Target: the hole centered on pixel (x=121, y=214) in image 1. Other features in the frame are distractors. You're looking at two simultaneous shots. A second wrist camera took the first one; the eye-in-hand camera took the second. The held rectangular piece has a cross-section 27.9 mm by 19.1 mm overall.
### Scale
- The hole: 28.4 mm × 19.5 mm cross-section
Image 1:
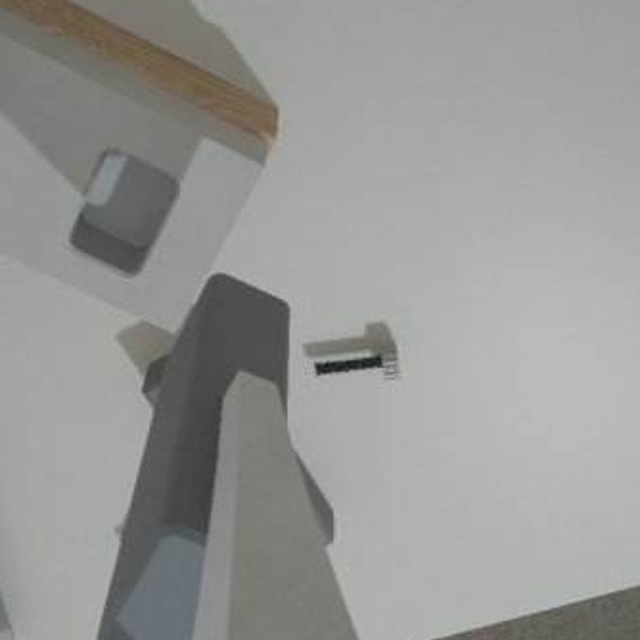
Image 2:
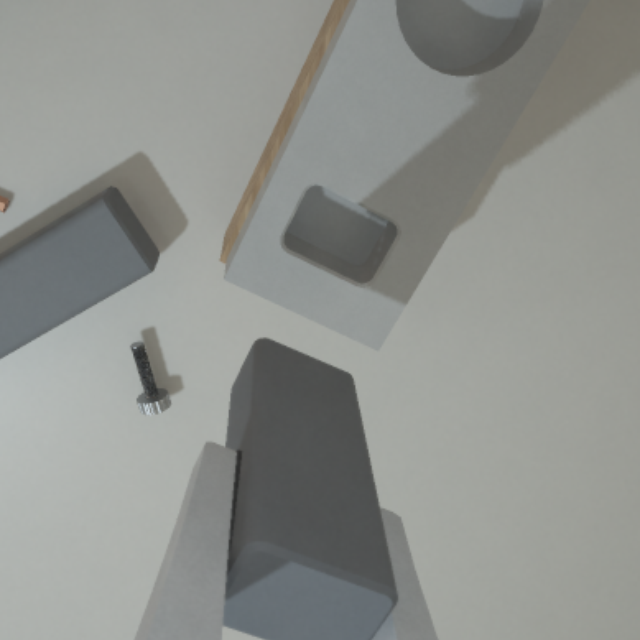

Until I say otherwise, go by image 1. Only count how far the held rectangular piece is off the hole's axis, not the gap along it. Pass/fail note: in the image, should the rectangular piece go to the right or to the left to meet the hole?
To the left
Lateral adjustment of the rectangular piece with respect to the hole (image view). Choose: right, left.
Left
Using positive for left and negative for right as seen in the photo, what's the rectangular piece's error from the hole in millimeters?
-31.2 mm
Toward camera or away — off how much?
5.4 mm away from the camera.
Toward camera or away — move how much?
5.4 mm toward the camera.
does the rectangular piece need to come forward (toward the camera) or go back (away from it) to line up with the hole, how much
forward, 5.4 mm
